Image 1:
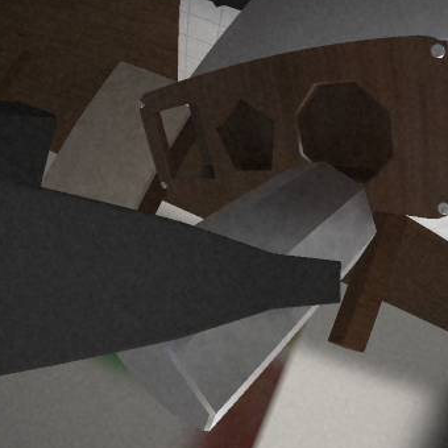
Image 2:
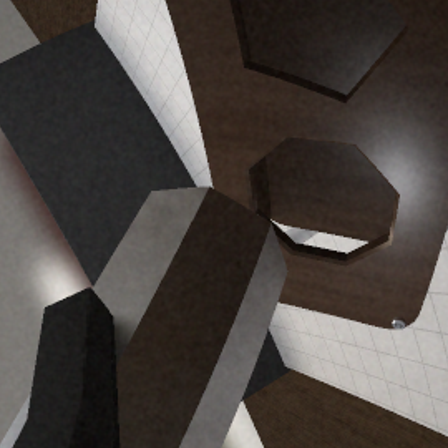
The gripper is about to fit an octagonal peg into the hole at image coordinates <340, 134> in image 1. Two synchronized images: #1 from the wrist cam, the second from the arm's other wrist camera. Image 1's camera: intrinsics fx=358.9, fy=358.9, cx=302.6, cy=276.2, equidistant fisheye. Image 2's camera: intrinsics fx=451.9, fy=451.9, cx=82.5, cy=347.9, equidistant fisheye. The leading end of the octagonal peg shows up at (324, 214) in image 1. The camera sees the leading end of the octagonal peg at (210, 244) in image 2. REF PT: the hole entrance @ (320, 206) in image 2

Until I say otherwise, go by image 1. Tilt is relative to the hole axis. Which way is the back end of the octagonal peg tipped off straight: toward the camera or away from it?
The back end is tipped toward the camera.
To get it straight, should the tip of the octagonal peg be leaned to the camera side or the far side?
Lean it 2° to the camera side.
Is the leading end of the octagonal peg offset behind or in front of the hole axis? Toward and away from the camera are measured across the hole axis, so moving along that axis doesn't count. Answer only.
behind
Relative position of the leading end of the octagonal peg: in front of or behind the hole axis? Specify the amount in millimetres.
behind, 11 mm
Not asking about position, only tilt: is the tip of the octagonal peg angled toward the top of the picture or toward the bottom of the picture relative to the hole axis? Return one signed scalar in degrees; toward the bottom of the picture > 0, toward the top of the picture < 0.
-1
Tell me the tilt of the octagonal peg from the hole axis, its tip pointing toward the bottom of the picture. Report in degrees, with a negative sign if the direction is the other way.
-1
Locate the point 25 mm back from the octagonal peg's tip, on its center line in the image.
(285, 247)
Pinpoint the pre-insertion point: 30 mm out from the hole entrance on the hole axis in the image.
(294, 155)
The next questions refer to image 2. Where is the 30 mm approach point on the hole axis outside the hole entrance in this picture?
(297, 289)
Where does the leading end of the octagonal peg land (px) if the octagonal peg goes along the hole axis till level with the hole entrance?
(233, 195)
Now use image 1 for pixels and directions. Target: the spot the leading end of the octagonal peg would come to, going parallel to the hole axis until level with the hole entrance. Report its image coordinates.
(350, 194)
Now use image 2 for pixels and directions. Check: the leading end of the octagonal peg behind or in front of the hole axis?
behind
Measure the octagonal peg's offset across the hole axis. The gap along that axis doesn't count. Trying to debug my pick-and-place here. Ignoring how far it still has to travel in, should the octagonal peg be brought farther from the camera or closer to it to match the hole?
Closer
